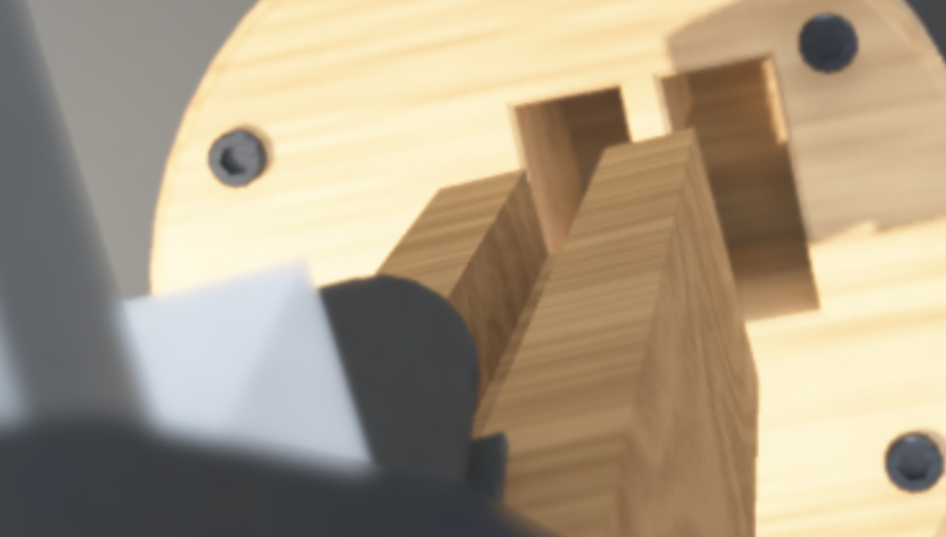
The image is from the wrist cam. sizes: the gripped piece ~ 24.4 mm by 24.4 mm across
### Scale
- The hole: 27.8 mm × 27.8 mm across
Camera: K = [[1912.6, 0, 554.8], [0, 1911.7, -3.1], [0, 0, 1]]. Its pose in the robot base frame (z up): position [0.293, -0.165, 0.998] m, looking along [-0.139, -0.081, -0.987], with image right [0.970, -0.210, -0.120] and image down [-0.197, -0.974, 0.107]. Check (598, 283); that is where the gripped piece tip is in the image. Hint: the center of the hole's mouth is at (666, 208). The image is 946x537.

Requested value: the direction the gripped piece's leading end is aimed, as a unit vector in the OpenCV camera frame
[0.11, -0.13, 0.98]
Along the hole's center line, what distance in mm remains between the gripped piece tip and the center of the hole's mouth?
Unclear when looking along the axis: probably 16 to 37 mm. A side view would help.
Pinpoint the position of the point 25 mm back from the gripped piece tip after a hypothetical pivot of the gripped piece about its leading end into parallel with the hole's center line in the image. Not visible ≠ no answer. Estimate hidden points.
(568, 364)
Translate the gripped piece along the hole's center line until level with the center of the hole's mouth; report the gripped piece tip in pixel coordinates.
(623, 218)
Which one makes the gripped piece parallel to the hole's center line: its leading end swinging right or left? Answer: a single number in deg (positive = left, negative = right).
0
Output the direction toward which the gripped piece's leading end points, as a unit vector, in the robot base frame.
[0.00, 0.02, -1.00]
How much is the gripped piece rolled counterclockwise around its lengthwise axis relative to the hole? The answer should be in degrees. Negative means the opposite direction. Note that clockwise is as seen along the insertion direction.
3
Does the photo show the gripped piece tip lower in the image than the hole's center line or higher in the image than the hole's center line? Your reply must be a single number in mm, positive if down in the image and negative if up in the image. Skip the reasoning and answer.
1.2
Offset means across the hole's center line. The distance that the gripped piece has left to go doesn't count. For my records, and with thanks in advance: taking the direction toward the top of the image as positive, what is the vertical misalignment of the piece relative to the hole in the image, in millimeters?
-1.2 mm
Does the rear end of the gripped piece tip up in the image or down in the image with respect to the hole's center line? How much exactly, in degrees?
1° down
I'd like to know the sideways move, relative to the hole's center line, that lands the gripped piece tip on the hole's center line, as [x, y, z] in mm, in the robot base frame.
[4.7, 0.2, 0.0]
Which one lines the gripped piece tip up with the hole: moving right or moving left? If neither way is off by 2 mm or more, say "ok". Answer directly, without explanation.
right
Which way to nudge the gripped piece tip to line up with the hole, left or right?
right
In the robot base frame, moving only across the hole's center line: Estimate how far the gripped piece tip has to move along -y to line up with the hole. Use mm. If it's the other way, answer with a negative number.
-0.2
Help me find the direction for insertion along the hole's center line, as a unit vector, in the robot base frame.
[0.00, 0.00, -1.00]
